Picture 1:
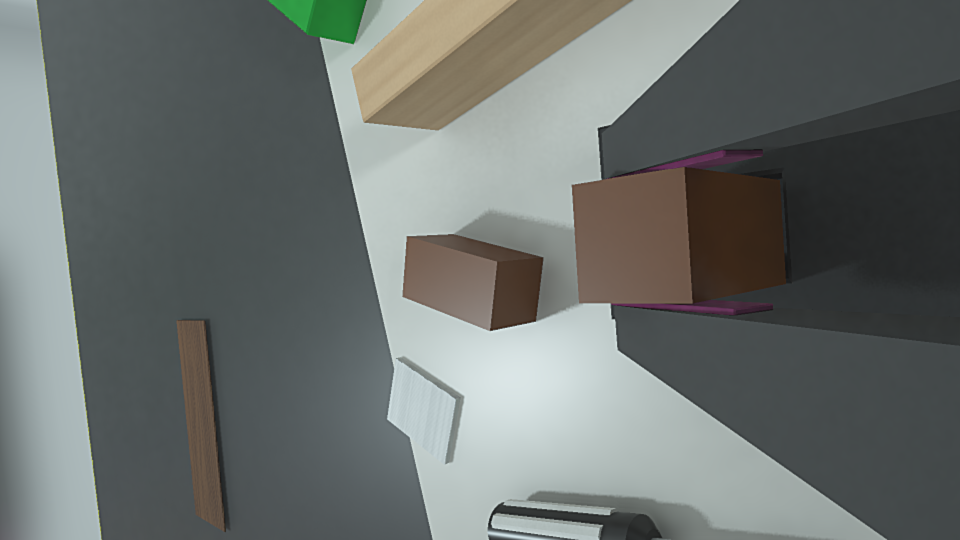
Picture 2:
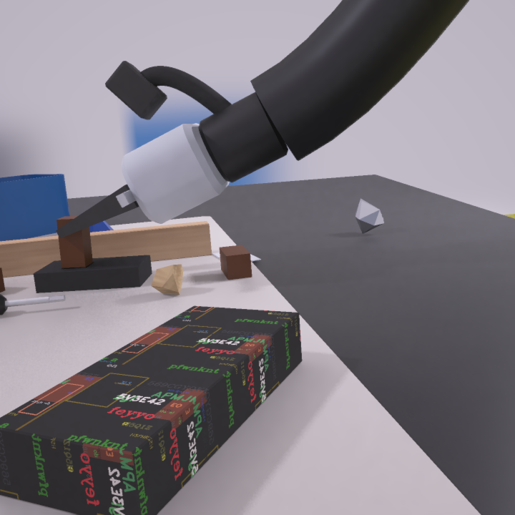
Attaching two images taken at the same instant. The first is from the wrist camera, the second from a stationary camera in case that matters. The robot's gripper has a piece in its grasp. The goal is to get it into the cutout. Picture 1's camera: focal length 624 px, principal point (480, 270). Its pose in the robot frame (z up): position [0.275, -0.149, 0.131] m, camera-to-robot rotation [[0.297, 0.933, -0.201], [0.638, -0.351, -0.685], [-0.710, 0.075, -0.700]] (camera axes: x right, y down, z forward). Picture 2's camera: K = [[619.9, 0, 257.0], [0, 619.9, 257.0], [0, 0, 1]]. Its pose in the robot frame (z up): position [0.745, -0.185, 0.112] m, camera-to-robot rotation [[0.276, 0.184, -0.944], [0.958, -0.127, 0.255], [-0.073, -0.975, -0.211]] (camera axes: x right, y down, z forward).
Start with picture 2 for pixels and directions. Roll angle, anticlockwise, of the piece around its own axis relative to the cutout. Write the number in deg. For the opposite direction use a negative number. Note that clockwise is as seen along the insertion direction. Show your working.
Across its tip, its midline runs from (65, 265) to (89, 264)
Matched to the cutout, that would run from (65, 265) to (89, 264)
So it's rolled about 0°
=> 0
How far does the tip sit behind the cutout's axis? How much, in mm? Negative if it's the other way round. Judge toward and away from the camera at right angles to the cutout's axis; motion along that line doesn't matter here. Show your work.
Picture 2: tip at (77, 265), cutout at (77, 265)
Picture 1: tip at (731, 236), cutout at (731, 230)
Let g be the gap along the axis, d the offset away from picture 2's camera, and s the offset to the right in picture 2
s ≈ -0.2 mm
In picture 2 it looks 0.4 mm out along the axis: 0.98 g + 0.19 d = 0.4
In picture 1 it looks 1.1 mm across the axis (down is positive): -0.94 d - 0.35 s = 1.1
Solving: g = 0.6 mm, d = -1.1 mm
=> -1.1
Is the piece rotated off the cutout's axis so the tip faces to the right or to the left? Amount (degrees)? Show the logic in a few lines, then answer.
Tip at (77, 265)
30 mm back along its center line: (73, 226)
If it were straight, that would be at (72, 226)
The difference has a component of 1.3 px to the right
At about 1.38 px/mm, that's 1.3 / 1.38 = 0.9 mm
Its rear end leans asin(0.9 / 30) = 2° that way, so its tip points to the left
=> left, 2°
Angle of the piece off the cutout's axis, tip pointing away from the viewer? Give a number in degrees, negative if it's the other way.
-1
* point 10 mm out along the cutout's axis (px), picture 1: (706, 232)
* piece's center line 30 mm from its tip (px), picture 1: (651, 239)
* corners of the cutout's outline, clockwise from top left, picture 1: (680, 186), (780, 172), (787, 279), (687, 281)
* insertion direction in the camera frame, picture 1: [0.71, -0.08, 0.70]
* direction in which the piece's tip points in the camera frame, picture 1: [0.69, -0.05, 0.72]
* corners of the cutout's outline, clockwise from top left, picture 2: (61, 269), (70, 263), (93, 262), (85, 267)
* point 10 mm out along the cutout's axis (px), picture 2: (76, 252)
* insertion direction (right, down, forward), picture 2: [0.07, 0.97, 0.21]
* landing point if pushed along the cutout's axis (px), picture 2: (77, 265)
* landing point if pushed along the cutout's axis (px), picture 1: (732, 235)
